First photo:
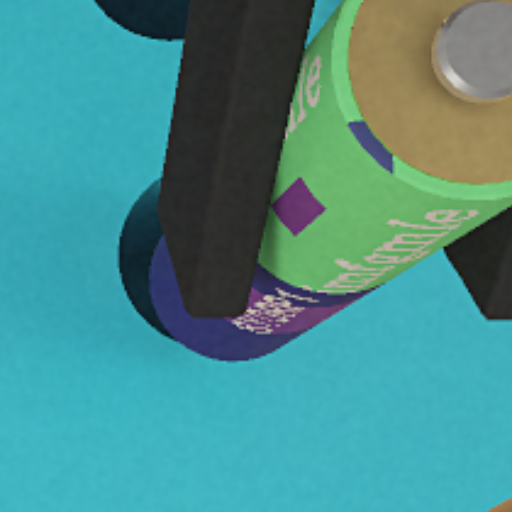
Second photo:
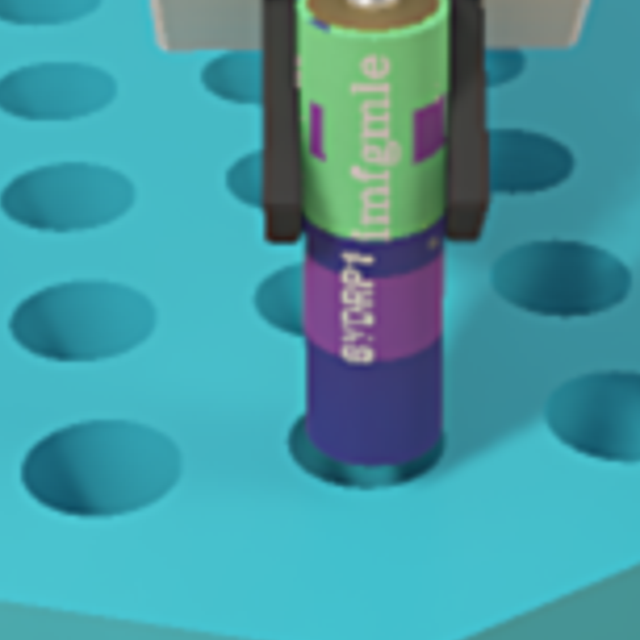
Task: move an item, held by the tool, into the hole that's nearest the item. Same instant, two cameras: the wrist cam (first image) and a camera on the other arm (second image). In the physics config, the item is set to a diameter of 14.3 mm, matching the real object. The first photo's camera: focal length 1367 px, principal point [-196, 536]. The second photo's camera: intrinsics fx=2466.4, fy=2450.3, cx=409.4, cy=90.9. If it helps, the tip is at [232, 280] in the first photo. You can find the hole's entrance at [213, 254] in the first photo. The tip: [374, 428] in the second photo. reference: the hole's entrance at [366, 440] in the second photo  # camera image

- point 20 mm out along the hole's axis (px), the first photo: [278, 192]
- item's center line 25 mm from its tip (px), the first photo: [323, 198]
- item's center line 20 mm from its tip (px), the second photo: [373, 267]
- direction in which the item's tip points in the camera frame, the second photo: [0.00, 0.88, 0.47]
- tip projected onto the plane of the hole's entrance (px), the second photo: [373, 458]
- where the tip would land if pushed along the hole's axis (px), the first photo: [221, 289]
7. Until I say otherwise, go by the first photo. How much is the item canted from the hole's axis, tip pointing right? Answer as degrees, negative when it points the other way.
1
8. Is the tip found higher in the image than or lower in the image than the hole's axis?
lower
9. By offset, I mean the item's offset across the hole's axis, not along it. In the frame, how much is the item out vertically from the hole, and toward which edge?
3 mm, toward the bottom edge
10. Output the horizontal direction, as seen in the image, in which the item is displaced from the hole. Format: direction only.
right
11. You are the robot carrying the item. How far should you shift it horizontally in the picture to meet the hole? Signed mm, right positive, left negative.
-1 mm
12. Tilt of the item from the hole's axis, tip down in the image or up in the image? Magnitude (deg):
0 deg
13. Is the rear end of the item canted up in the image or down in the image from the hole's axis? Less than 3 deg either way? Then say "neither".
neither
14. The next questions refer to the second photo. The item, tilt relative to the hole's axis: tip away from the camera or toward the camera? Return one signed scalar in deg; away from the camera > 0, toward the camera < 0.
0
